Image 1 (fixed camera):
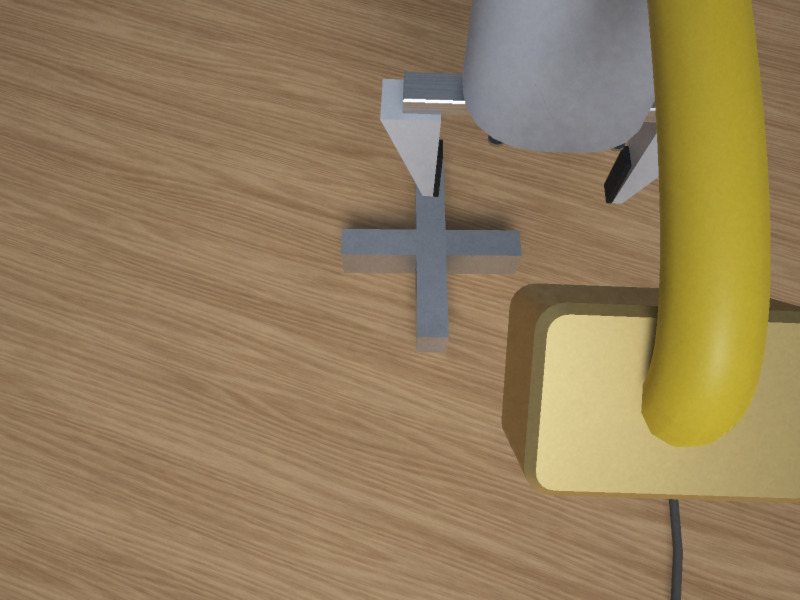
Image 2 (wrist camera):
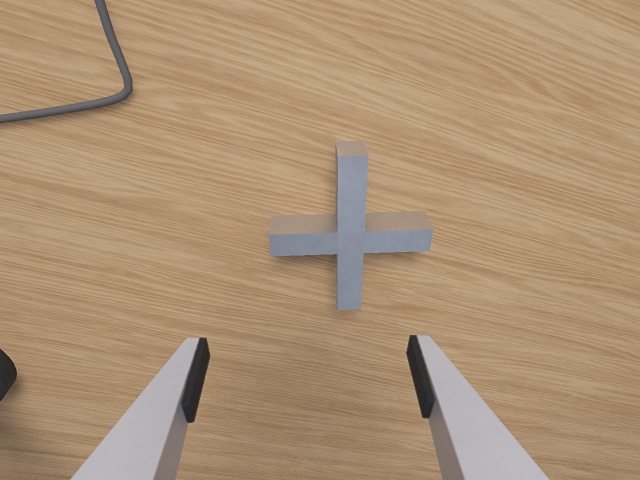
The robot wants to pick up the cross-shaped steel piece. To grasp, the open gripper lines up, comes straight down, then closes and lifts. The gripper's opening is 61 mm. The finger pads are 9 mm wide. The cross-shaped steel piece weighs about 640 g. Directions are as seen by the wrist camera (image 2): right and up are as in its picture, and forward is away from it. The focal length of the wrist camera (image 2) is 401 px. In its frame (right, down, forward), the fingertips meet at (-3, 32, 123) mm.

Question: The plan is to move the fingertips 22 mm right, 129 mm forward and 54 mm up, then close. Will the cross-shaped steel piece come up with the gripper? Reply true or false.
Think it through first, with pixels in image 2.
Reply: Open fingertips: (301, 205) and (397, 205)
Their height above the table: 14 mm
Way in: clear.
The fingers overlap it by 9 mm from their tips.
Width at the pads: 16 mm
Once gripped, the pads press on it head-on.
Weight: about 640 g
Center of mass: (349, 233), 23 mm horizontally from the middle of where it's gripped
The pads can hold that.
Answer: true

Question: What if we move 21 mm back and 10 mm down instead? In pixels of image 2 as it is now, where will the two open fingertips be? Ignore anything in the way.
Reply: (186, 408) and (425, 404)

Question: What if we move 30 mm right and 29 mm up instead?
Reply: (305, 252) and (503, 251)
